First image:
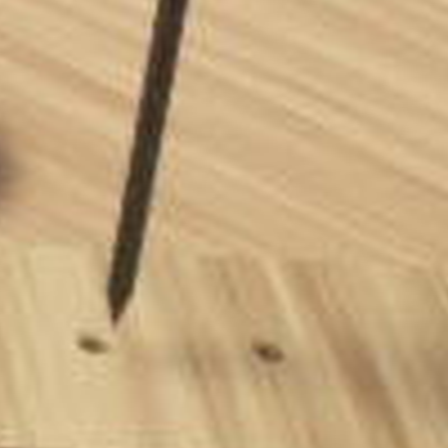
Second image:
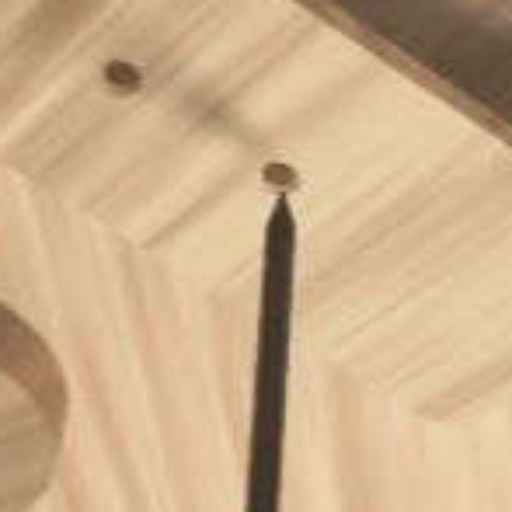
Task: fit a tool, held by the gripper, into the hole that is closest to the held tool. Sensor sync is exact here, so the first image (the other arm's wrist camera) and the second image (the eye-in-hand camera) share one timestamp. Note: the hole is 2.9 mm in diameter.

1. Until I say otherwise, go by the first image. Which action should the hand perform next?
Tilt the tool's back end 2 degrees to the right and 2 degrees away from the viewer, pivoting on its leading end. Move the tool 1 mm to the left and 2 mm away from the viewer. Then push it straight in.
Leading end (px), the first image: x=113, y=324
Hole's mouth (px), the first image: x=97, y=341
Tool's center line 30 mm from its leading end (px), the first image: x=166, y=37
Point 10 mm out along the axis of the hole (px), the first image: x=117, y=252
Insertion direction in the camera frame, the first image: [-0.11, 0.79, 0.60]
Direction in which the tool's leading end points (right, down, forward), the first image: [-0.07, 0.78, 0.63]
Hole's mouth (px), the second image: x=277, y=179
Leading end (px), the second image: x=283, y=193
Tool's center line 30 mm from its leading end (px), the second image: x=263, y=495
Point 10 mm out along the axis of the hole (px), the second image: x=265, y=267
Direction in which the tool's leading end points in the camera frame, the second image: [0.10, -0.72, 0.69]
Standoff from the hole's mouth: 3 mm
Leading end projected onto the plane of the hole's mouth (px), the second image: x=286, y=164
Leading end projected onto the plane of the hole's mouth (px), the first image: x=107, y=354
